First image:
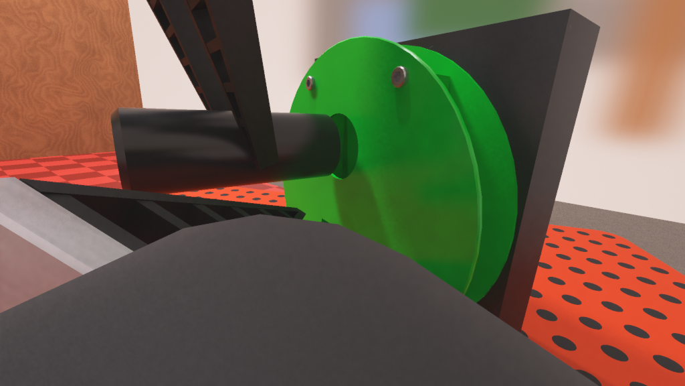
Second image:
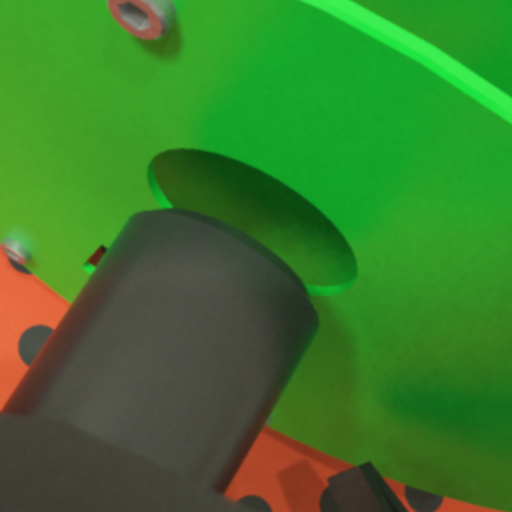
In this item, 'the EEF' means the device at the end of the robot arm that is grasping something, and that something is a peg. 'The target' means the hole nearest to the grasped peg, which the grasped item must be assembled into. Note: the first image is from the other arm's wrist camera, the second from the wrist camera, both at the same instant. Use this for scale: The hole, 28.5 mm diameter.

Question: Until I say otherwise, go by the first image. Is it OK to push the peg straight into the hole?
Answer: Yes. It's lined up and straight, so push it straight in.
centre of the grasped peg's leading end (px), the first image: (326, 145)
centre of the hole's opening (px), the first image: (338, 146)
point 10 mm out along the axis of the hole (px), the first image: (318, 147)
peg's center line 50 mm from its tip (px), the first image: (198, 150)
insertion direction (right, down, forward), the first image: [0.81, -0.13, 0.57]
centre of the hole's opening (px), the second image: (247, 226)
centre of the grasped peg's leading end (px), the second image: (226, 266)
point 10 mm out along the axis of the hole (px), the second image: (206, 293)
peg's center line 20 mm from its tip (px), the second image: (139, 406)
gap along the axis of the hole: 6.1 mm
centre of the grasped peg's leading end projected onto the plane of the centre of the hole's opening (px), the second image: (252, 226)
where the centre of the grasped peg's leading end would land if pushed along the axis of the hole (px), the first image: (338, 145)
